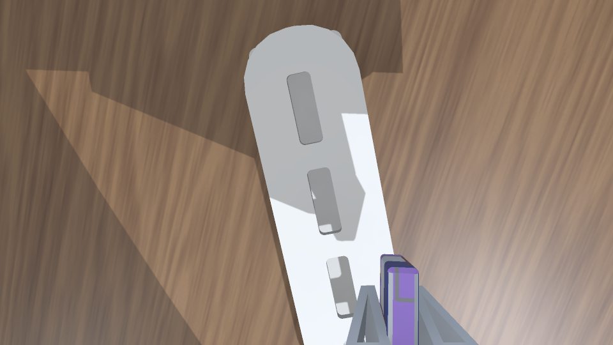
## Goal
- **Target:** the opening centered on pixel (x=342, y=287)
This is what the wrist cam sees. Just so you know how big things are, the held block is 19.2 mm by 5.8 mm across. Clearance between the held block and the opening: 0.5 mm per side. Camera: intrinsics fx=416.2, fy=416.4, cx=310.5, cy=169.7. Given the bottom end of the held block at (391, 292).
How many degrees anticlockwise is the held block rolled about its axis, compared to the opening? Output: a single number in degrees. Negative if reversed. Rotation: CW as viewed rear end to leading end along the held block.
-12
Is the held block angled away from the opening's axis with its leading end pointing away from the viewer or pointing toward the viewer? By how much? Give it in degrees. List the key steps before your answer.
If it were straight, the held block would be seen about 28° from end-on
It's seen about 11° from end-on
Its rear end leans 28 - 11 = 17° toward the viewer, so its leading end points away from the viewer
So: 17 degrees away
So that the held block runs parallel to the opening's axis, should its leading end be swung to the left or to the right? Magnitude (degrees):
1 degree left
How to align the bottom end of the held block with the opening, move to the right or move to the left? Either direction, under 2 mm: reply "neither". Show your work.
Leading end at (391, 292), opening at (342, 287)
Gap along the axis ≈ 19.9 mm
Pushed straight in, it lands at (382, 261)
Its miss has a component of 43.0 px to the right
Scale that way ≈ 3.31 px/mm
Offset = 43.0 / 3.31 = 13.0 mm
So: Left
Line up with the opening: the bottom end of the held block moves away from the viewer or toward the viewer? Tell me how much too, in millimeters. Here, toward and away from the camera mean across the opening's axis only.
6.8 mm away
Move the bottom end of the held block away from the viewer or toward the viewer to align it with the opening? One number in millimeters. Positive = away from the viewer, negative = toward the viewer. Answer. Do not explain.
6.8
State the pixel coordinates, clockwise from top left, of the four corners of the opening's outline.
(325, 259), (347, 255), (360, 315), (338, 319)
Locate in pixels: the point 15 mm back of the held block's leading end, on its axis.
(396, 304)
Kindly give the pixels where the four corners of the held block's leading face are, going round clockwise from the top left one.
(383, 257), (399, 258), (398, 328), (383, 327)
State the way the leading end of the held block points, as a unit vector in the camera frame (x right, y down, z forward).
[0.11, 0.11, 0.99]
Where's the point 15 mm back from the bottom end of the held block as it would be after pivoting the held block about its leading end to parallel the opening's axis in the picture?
(400, 324)
